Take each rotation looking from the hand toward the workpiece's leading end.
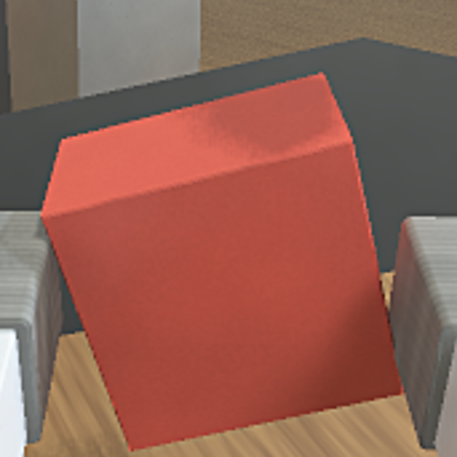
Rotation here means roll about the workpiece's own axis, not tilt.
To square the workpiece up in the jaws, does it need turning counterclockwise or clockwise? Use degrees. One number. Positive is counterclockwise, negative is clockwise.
-16
